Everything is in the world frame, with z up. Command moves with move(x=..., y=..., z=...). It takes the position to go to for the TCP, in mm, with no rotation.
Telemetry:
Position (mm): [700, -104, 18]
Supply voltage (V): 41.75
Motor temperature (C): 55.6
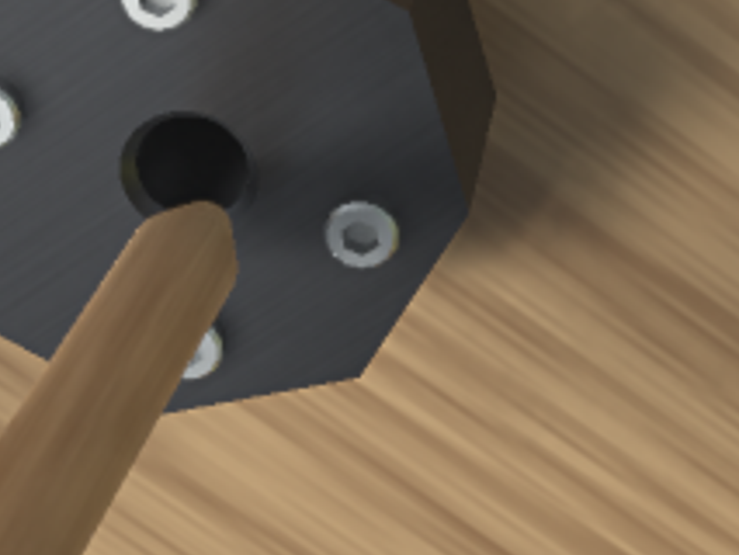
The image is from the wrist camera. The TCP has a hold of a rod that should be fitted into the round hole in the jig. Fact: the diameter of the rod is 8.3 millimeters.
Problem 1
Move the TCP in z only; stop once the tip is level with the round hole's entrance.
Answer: move(x=700, y=-104, z=15)

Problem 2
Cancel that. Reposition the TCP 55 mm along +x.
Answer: move(x=755, y=-104, z=18)
